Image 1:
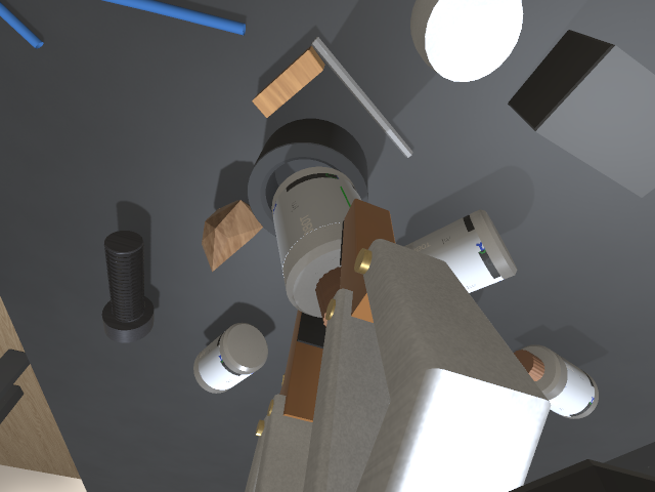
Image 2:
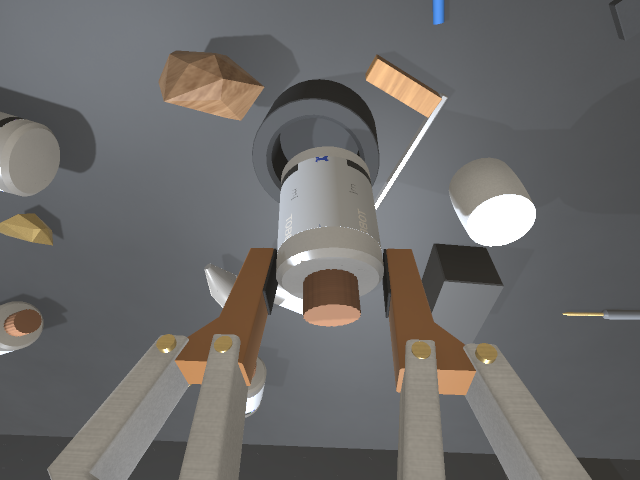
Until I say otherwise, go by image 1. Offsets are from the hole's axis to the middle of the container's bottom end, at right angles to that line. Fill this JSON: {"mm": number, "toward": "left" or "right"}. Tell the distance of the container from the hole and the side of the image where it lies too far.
{"mm": 3.4, "toward": "right"}

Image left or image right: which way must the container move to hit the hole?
Image left

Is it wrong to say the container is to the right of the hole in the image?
No

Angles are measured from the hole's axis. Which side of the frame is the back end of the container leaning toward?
Right

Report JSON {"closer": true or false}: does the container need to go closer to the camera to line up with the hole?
{"closer": false}

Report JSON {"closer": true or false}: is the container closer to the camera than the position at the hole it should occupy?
{"closer": true}

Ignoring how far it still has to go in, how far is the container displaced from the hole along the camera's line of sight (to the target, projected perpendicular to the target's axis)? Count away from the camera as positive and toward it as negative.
-4.4 mm
